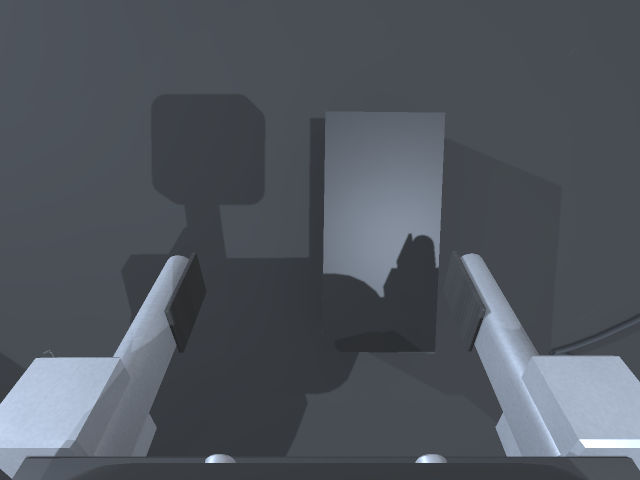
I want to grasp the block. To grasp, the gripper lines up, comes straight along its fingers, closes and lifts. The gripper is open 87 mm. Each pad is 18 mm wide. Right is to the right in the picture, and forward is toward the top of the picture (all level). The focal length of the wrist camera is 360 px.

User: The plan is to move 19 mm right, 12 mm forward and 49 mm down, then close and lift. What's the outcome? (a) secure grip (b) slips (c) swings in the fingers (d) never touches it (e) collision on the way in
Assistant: a
